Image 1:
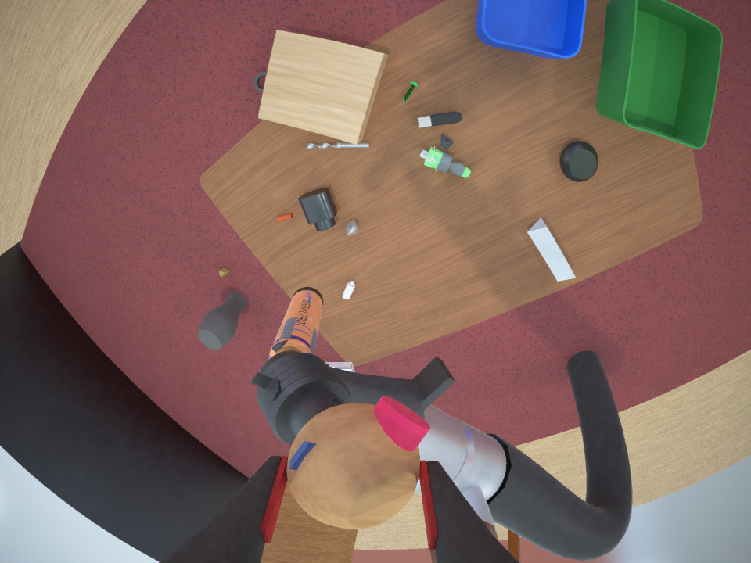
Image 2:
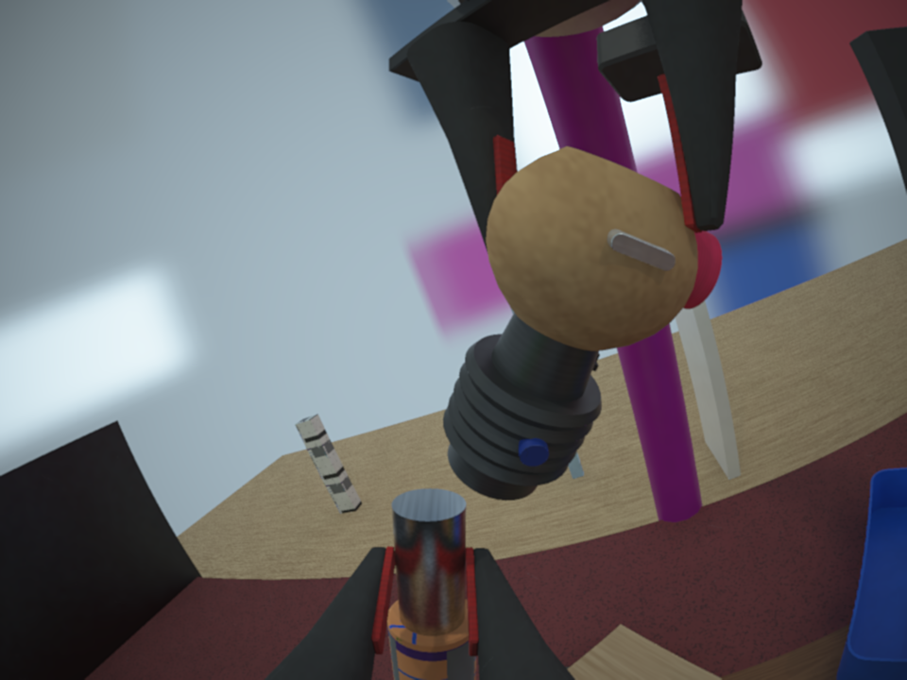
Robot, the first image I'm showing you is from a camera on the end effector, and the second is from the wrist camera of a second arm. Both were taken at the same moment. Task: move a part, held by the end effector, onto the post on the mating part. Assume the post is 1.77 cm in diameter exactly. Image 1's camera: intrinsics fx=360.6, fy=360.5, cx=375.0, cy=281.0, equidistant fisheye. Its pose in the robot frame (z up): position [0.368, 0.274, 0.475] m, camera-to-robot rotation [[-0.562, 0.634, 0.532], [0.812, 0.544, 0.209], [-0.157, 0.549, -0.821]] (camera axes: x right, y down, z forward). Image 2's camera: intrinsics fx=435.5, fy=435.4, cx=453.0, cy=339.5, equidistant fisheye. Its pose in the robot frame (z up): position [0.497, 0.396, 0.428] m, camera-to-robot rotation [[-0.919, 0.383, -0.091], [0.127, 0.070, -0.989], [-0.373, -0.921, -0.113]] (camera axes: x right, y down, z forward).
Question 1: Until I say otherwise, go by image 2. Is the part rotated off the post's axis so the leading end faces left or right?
Left

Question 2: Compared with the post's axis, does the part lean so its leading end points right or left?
Left

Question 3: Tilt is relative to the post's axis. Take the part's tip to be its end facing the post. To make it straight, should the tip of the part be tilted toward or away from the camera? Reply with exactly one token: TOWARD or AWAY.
TOWARD

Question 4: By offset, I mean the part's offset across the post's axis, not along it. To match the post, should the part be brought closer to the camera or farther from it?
Closer

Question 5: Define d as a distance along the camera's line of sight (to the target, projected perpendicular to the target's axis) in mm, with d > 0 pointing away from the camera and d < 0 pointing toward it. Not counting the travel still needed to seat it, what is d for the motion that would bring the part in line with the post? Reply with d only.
-7.3
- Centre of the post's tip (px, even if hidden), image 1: (280, 397)
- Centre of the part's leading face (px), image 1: (286, 375)
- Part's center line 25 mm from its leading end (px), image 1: (310, 409)
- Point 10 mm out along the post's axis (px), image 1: (277, 410)
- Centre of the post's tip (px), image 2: (428, 503)
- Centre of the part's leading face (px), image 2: (494, 464)
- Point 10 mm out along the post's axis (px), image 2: (427, 465)
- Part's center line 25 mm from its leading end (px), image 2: (532, 384)
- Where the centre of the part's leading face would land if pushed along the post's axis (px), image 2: (493, 490)
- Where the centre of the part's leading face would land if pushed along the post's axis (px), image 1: (288, 367)

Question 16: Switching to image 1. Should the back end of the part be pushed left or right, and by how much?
Left, 27.6°

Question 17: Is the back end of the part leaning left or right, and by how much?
Right, 27.6°
